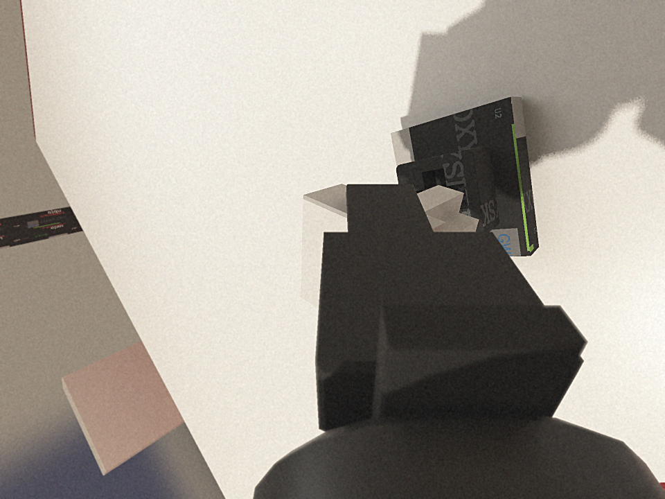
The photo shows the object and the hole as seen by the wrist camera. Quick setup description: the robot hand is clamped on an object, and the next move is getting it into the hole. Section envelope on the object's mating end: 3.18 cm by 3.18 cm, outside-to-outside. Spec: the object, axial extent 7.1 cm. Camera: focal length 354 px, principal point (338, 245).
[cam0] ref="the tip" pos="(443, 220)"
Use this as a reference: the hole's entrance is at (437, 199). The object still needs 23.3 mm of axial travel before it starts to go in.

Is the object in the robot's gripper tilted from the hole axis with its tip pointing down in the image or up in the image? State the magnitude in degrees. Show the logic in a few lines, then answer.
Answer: Tip at (443, 220)
10 mm back along its center line: (433, 226)
If it were straight, that would be at (433, 225)
The difference has a component of 0.3 px down in the image
At about 2.19 px/mm, that's 0.3 / 2.19 = 0.1 mm
Its back end leans asin(0.1 / 10) = 1° that way, so its tip points up in the image
Final answer: 1 degree up

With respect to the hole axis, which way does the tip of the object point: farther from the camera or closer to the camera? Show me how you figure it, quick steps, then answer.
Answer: If it were straight, the object would be seen about 29° from end-on
It's seen about 32° from end-on
Its back end leans 32 - 29 = 3° farther from the camera, so its tip points closer to the camera
Final answer: closer

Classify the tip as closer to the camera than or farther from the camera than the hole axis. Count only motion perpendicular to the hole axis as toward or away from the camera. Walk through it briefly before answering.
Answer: Tip at (443, 220), hole at (437, 199)
Gap along the axis ≈ 23.3 mm
Pushed straight in, it lands at (463, 210)
Its miss has a component of 18.7 px closer to the camera
Scale that way ≈ 1.77 px/mm
Offset = 18.7 / 1.77 = 10.6 mm
Final answer: closer

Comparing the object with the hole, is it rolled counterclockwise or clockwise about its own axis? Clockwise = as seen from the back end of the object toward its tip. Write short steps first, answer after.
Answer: Across its tip, its midline runs from (415, 210) to (475, 232)
Matched to the hole, that would run from (415, 222) to (476, 218)
So it's rolled about 24° clockwise
Final answer: clockwise

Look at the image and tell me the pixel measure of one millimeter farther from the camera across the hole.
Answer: 1.7

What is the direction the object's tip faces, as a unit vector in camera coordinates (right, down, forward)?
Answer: [0.68, -0.31, 0.67]
